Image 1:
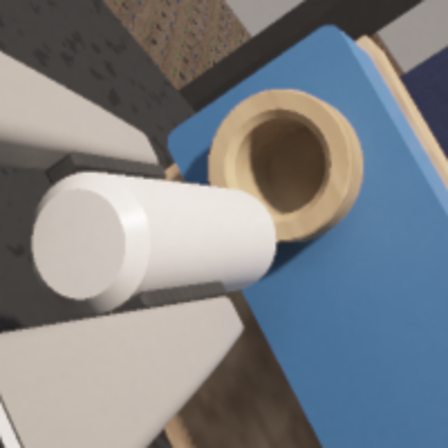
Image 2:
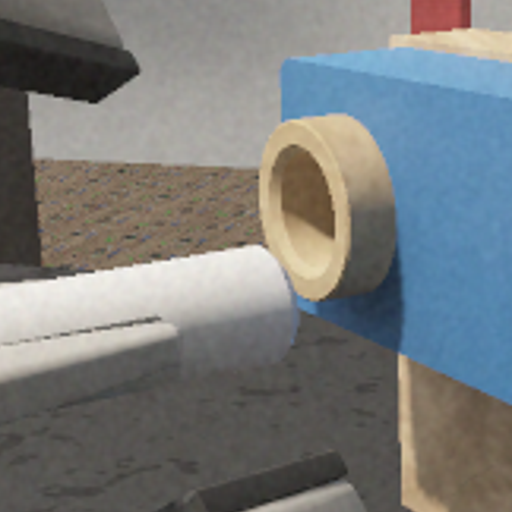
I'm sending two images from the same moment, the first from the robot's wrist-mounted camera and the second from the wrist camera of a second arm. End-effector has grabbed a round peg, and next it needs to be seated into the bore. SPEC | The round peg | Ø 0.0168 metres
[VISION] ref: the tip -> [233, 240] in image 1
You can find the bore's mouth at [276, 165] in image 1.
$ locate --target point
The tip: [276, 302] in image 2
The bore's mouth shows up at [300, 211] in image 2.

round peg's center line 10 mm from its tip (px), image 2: [212, 314]
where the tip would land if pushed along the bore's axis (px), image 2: [335, 291]
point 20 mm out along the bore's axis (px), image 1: [231, 156]
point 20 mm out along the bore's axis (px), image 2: [176, 231]
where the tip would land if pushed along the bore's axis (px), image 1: [254, 239]
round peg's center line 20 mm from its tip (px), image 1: [178, 241]
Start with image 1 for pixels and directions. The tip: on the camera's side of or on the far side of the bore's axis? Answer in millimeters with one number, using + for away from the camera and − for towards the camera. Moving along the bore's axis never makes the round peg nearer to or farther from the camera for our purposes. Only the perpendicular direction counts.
+2.9
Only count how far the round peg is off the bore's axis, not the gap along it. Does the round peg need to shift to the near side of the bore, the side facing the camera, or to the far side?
near
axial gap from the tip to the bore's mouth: 9.6 mm
